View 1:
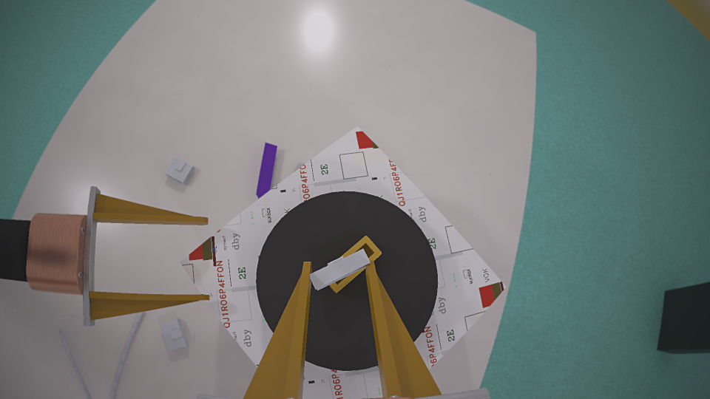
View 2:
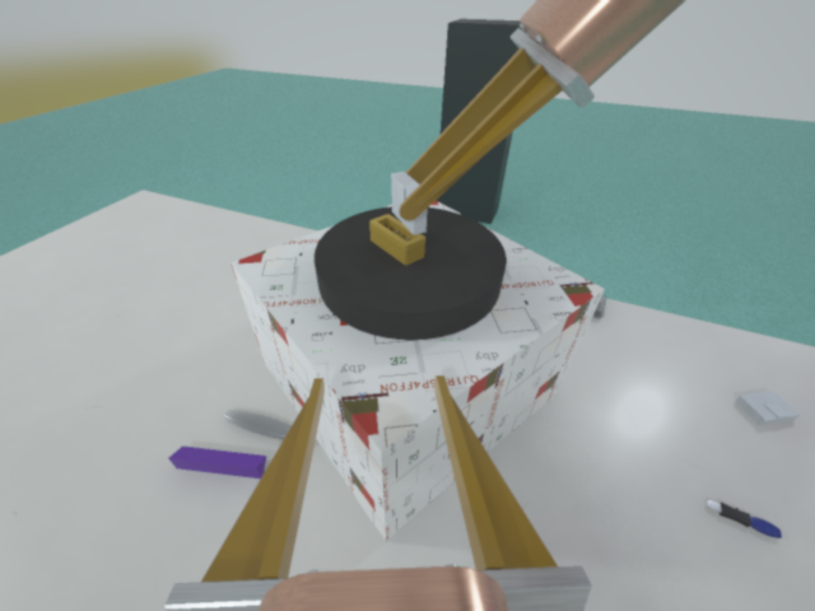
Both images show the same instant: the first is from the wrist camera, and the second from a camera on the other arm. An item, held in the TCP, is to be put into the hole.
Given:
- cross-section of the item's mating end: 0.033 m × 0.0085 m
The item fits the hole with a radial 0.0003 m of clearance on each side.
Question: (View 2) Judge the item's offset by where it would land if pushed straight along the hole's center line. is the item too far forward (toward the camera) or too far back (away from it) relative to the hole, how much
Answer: too far forward, 9.8 mm
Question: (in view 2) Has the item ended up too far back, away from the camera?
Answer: No
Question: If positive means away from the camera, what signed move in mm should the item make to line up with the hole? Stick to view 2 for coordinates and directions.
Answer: +9.8 mm
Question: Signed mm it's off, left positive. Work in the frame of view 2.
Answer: -7.6 mm
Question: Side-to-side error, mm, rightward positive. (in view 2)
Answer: 7.6 mm
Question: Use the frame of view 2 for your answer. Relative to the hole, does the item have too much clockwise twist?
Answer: Yes.
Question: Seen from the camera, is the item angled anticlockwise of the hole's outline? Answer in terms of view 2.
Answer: No
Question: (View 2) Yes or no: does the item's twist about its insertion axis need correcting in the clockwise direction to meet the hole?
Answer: No
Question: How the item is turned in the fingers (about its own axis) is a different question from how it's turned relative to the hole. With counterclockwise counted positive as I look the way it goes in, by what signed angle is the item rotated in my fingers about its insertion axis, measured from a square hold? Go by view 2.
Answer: 25.4°
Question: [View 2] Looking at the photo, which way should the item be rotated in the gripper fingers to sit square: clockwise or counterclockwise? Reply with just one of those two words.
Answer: clockwise
